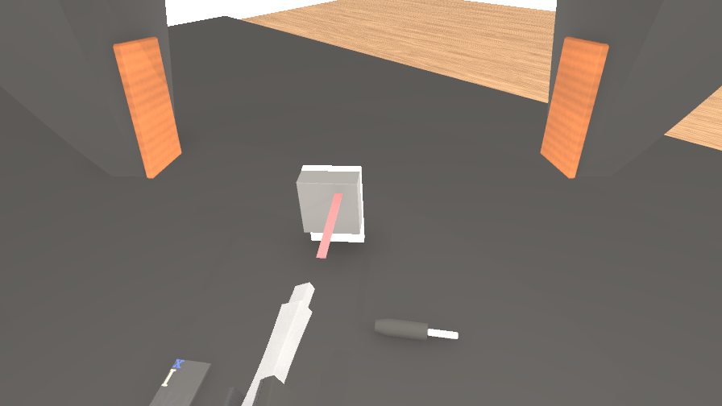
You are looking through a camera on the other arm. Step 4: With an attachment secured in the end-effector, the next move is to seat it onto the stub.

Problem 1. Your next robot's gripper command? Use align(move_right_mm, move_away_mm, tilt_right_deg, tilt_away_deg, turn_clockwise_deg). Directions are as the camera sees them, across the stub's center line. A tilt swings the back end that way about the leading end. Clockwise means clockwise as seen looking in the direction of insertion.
align(3.8, -4.6, 4, -4, 28)

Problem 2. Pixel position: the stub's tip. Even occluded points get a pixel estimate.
(321, 257)

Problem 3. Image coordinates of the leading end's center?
(305, 286)

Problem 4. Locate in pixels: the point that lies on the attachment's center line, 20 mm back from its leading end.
(292, 319)

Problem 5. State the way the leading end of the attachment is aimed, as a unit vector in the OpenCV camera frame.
[0.19, -0.62, 0.76]

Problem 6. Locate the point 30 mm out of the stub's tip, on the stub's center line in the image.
(309, 299)

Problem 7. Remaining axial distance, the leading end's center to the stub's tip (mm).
19 mm

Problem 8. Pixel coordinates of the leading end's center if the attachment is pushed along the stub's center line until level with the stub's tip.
(312, 261)

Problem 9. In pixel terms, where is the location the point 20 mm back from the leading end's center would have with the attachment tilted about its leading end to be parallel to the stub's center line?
(296, 318)
